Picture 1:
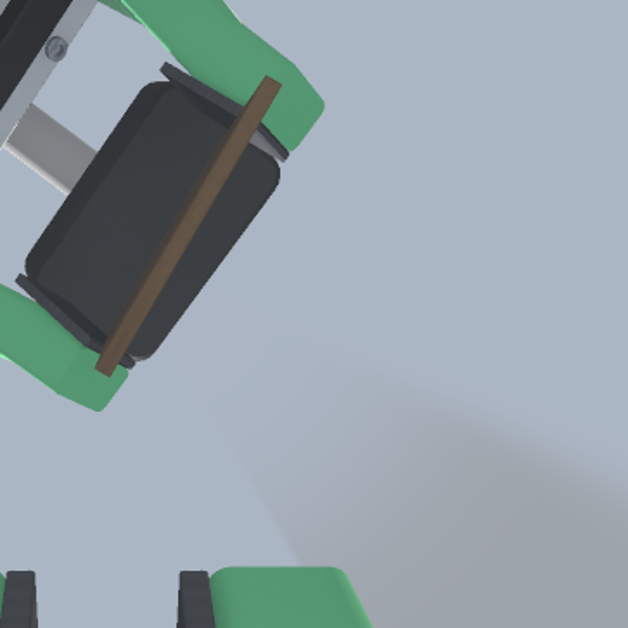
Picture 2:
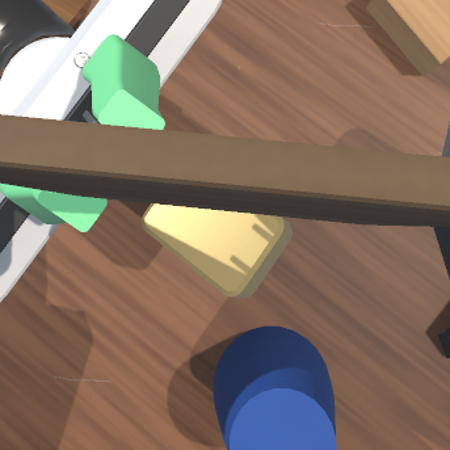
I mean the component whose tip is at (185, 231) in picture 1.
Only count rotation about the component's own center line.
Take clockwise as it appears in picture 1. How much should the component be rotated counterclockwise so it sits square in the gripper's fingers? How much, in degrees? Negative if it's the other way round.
-5.6
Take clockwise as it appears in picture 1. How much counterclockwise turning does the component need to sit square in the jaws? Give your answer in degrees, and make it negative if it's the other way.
-5.6
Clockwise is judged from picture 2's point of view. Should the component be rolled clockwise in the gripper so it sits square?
No
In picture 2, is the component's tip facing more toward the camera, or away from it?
Away
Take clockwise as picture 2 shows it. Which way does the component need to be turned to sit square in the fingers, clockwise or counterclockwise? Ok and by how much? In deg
5.6 degrees counterclockwise
